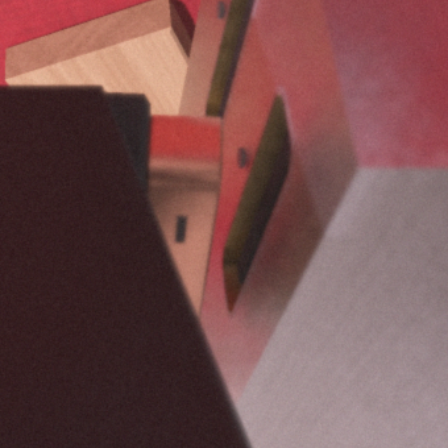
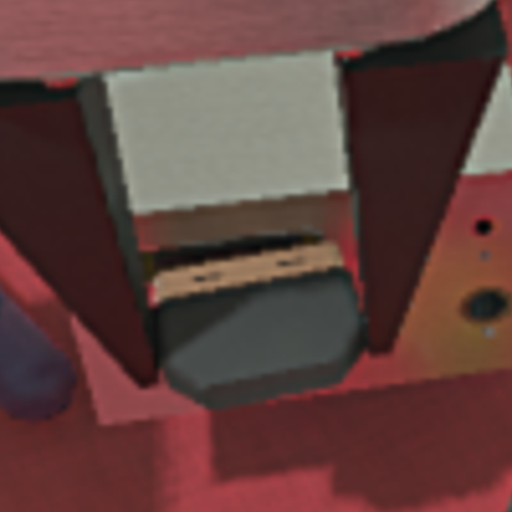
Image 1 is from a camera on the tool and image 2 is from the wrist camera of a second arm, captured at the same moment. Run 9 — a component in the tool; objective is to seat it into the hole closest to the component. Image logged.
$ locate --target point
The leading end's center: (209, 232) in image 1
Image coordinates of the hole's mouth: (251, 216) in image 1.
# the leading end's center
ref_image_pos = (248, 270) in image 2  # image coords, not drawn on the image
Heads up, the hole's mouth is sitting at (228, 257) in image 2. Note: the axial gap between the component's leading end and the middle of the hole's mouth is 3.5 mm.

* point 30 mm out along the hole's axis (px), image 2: (242, 395)
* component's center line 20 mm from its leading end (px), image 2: (269, 368)
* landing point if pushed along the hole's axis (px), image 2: (247, 255)
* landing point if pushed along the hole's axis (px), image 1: (246, 232)
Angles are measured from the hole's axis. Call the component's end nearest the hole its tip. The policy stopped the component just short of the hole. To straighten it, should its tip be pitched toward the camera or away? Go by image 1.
Its tip should be pitched away from the camera.
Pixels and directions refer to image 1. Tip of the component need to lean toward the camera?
No
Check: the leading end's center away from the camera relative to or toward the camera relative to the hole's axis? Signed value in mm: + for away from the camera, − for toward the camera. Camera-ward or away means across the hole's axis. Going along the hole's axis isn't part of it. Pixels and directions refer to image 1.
+2.5
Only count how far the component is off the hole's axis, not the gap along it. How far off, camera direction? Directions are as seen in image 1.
2.5 mm too far from the camera.
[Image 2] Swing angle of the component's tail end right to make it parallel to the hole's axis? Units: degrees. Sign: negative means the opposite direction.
-4.7
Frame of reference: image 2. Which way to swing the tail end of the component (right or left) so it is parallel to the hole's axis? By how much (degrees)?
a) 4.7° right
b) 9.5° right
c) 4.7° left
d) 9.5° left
c
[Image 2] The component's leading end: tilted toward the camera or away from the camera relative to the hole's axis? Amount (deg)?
toward, 6.5°
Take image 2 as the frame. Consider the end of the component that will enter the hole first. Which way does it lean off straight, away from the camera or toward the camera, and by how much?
Toward the camera, 6.5°
